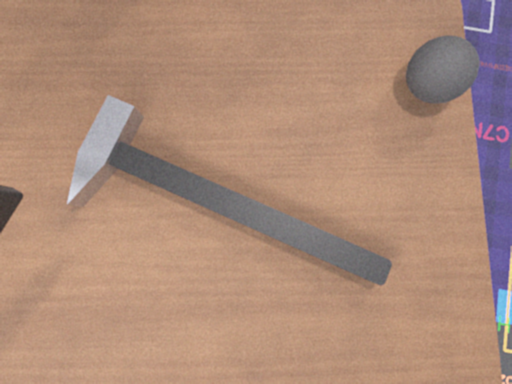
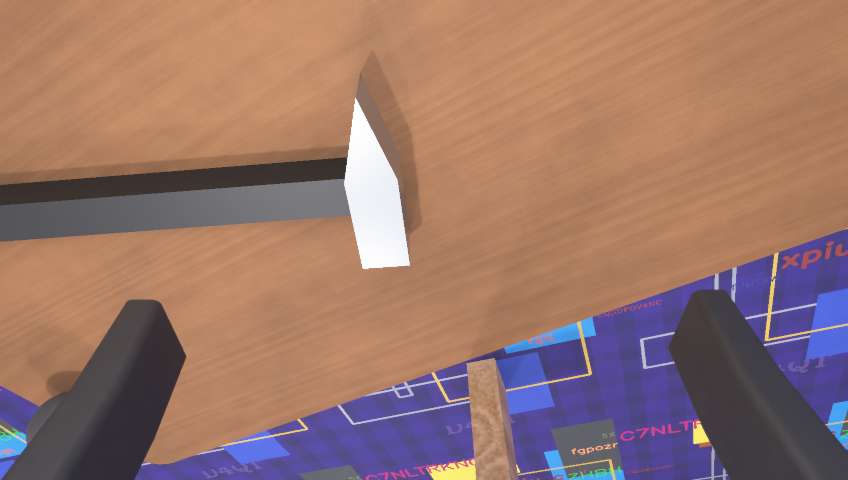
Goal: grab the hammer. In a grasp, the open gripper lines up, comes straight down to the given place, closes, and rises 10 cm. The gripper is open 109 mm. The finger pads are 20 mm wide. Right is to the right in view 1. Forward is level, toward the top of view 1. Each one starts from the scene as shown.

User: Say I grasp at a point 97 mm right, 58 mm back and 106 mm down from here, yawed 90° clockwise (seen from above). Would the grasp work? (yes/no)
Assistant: no

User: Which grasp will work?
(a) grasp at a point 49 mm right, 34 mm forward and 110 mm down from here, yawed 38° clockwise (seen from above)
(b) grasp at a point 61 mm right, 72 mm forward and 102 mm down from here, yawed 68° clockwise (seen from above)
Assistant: (a)

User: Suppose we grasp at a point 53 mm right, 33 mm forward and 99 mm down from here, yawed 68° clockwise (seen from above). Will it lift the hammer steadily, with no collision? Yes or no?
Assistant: No

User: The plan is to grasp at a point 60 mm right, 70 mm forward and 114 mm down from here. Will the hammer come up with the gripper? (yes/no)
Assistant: no

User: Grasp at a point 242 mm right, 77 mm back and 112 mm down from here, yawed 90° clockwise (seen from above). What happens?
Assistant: The fingers miss it, and close on air.

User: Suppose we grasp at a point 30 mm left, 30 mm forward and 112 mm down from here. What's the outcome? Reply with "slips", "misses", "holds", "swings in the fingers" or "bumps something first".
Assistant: bumps something first

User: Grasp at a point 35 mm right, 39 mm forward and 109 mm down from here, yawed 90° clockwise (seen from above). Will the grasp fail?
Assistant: Yes.

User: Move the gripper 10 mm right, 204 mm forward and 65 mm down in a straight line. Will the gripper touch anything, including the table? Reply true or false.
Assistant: true
